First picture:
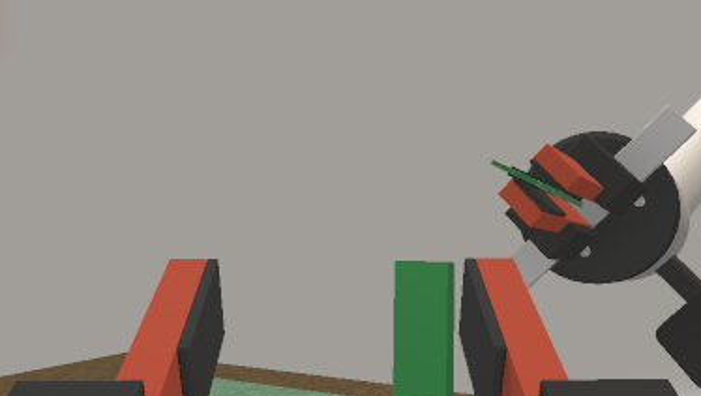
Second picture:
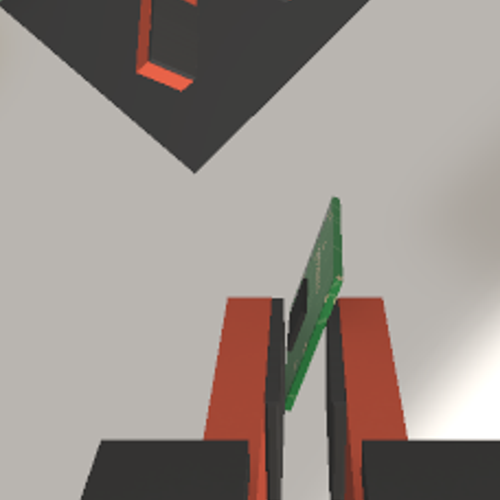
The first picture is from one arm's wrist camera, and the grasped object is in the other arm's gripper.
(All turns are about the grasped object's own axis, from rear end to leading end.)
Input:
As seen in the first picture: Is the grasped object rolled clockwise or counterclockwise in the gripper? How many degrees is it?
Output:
Counterclockwise, 19 degrees
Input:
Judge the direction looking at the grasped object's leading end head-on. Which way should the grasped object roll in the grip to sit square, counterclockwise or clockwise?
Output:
Clockwise
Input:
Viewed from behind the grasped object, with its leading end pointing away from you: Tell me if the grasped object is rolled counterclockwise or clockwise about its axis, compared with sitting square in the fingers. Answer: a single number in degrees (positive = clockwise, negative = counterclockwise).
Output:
19
